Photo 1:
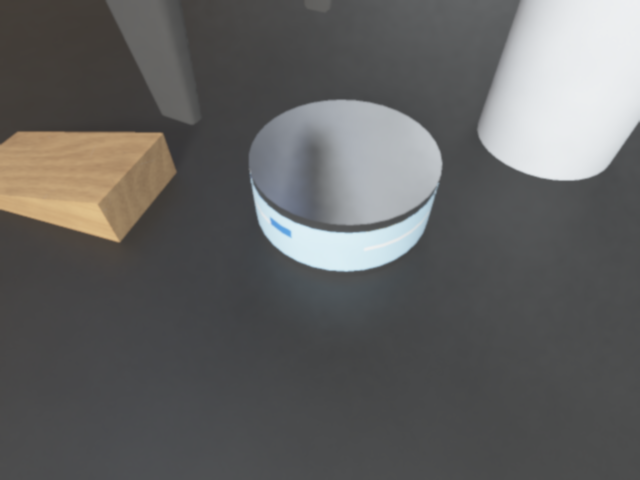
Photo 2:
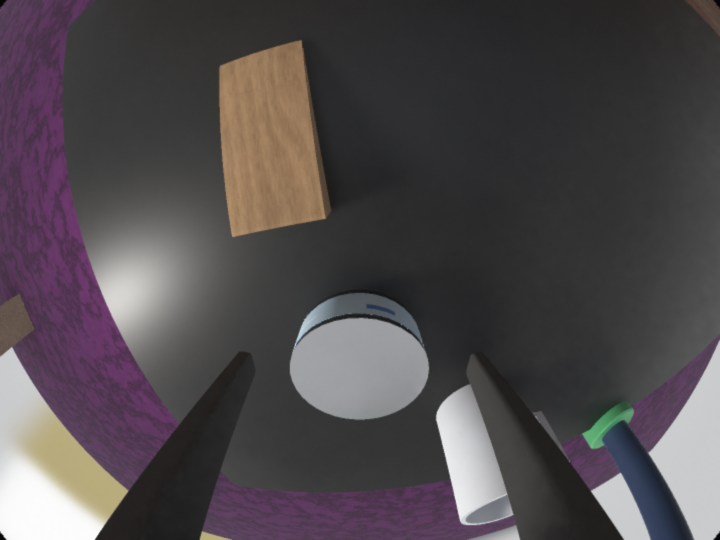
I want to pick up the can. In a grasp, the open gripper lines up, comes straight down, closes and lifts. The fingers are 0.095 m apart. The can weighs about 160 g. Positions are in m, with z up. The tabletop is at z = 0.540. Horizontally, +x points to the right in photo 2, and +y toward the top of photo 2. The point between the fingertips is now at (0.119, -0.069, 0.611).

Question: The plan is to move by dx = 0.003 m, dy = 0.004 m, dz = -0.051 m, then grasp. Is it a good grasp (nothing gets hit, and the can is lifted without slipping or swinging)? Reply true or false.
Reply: false

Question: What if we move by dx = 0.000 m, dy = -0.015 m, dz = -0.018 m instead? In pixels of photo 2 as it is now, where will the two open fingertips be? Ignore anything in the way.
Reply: (269, 361) and (452, 362)

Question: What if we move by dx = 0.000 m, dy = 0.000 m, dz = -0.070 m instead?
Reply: (288, 293) and (433, 294)

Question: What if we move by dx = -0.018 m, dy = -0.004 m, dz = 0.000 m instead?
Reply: (221, 365) and (429, 372)

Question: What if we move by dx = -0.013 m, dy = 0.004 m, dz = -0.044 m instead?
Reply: (256, 306) and (423, 308)

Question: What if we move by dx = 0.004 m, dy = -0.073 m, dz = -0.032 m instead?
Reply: (297, 413) and (436, 412)

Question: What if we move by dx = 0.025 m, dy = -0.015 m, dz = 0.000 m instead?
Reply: (311, 390) and (506, 381)

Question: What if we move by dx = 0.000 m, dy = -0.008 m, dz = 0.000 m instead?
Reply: (256, 374) and (464, 375)
